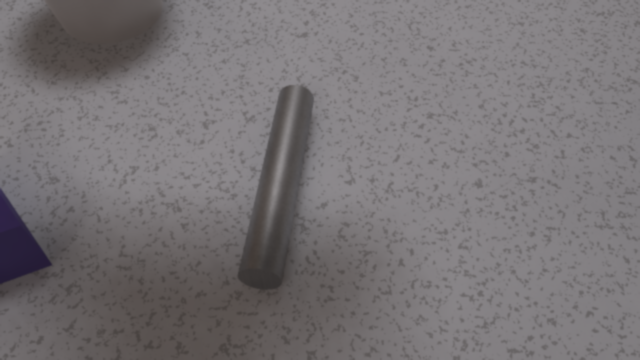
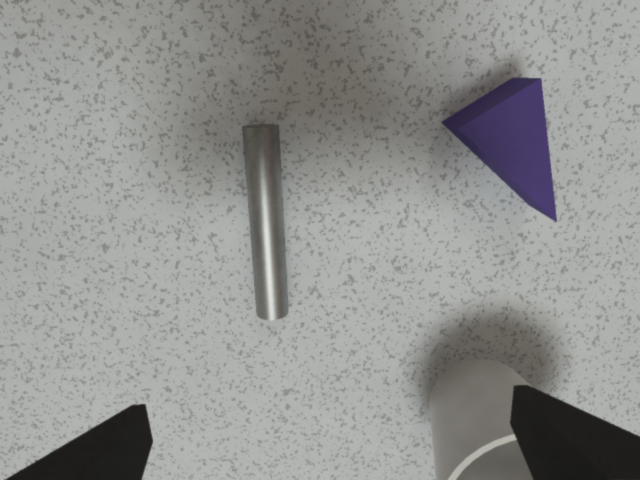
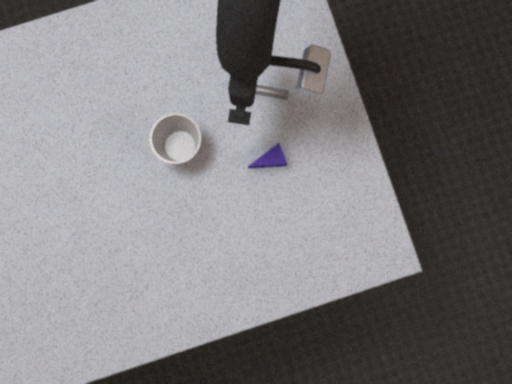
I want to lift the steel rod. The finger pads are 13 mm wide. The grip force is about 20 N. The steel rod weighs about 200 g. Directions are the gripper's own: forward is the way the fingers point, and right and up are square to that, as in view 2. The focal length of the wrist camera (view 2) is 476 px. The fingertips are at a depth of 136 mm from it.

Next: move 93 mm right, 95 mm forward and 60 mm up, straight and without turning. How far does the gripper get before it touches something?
All the way

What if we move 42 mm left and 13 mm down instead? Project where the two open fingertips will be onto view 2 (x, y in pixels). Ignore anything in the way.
(13, 465) and (364, 447)

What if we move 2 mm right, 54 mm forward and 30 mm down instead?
(208, 392) and (459, 379)

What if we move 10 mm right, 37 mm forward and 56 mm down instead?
(227, 472) and (487, 459)

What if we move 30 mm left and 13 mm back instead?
(18, 462) and (415, 443)

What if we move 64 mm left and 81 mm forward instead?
(65, 305) and (297, 293)

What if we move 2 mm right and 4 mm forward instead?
(161, 414) and (513, 397)

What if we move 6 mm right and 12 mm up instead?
(163, 387) and (536, 369)
